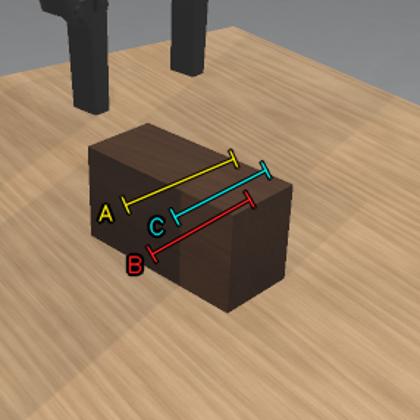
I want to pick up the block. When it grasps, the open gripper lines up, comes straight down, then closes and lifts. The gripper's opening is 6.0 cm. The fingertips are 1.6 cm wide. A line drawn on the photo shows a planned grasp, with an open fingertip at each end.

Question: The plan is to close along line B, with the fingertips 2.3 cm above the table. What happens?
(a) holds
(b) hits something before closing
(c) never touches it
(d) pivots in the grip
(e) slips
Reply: a
